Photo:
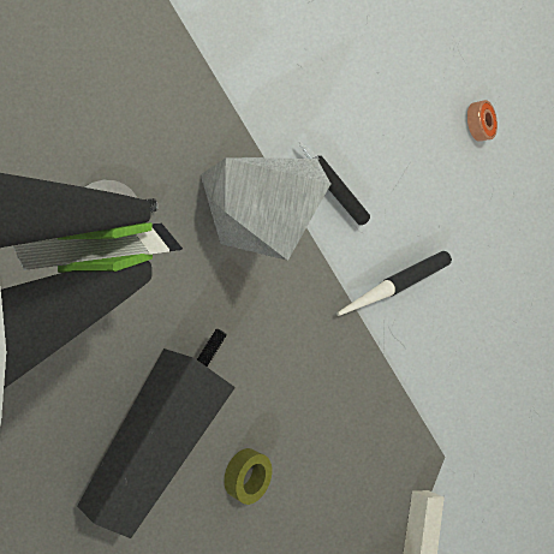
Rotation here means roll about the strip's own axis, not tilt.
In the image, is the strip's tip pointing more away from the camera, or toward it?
away
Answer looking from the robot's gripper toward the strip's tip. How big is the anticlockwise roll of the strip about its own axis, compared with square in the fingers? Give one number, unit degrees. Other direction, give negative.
-30
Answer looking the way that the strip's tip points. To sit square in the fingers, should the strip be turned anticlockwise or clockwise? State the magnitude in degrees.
anticlockwise, 30°
